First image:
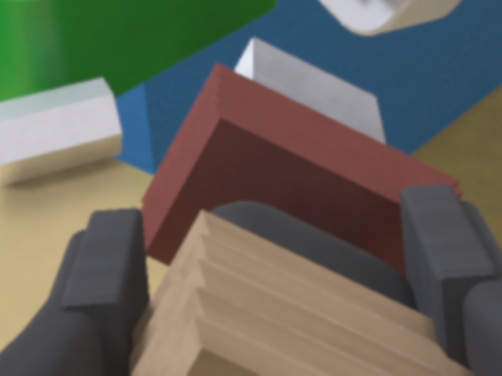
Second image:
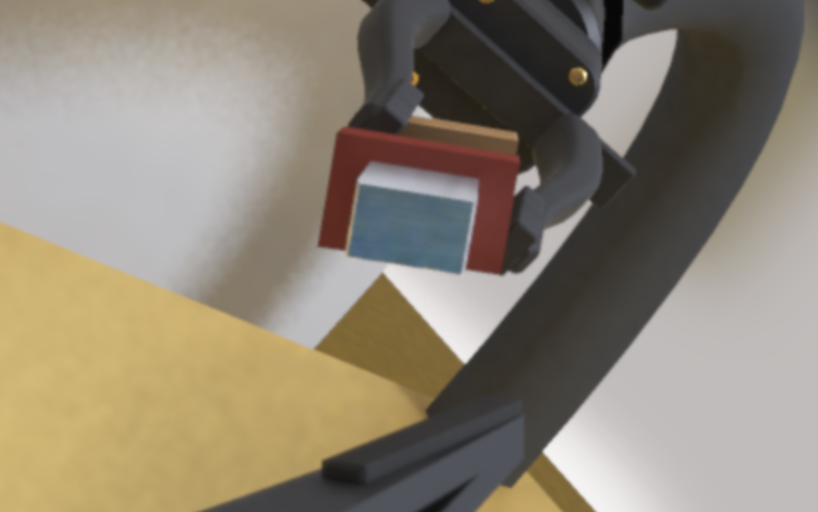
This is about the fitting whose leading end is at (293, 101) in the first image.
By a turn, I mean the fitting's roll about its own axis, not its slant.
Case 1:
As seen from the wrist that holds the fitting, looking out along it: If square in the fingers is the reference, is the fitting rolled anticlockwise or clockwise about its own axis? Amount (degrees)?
clockwise, 32 degrees
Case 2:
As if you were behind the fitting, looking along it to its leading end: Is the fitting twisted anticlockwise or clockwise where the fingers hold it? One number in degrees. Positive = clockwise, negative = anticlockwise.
32
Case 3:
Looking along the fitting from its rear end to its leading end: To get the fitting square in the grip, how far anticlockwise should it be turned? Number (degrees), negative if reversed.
32
